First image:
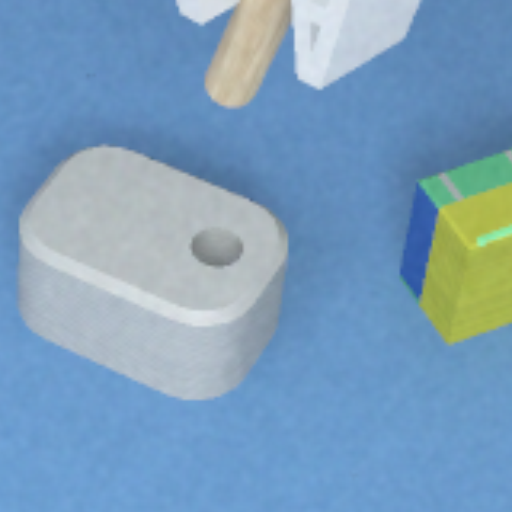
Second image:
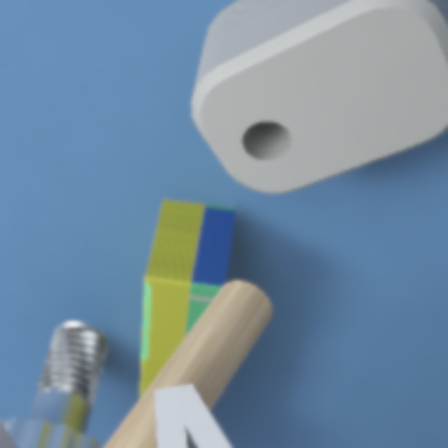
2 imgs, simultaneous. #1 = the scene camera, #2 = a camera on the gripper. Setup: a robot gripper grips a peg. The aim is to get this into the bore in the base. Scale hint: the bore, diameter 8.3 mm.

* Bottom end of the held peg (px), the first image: (231, 82)
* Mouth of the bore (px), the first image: (216, 247)
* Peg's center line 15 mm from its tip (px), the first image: (251, 38)
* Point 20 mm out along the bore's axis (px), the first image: (226, 161)
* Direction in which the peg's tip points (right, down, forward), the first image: [-0.04, 0.31, 0.95]
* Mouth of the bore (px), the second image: (266, 141)
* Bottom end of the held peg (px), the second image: (246, 303)
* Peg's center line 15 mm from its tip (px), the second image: (196, 375)
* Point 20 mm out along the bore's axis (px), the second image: (257, 221)
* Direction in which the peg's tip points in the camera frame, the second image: [0.54, -0.64, 0.55]
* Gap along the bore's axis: 37.6 mm
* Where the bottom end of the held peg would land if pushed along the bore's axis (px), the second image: (265, 137)
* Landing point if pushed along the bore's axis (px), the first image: (213, 249)
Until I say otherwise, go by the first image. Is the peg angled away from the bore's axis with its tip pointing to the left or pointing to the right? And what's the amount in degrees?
Left, 8.4°
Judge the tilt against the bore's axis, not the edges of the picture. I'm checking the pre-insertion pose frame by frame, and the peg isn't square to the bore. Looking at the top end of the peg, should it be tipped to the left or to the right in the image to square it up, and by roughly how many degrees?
To the left, about 8.4°
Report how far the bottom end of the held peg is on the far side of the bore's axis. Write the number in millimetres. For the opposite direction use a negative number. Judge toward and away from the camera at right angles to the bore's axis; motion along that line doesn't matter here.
-0.6
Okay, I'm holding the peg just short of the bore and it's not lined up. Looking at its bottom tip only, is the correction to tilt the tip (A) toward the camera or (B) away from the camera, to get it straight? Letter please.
A
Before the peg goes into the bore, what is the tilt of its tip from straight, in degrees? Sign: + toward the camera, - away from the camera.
-19.1°
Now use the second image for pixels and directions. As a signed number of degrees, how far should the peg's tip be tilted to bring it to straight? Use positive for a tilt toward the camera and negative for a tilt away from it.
+3.8°
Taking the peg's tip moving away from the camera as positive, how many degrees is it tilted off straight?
3.8°
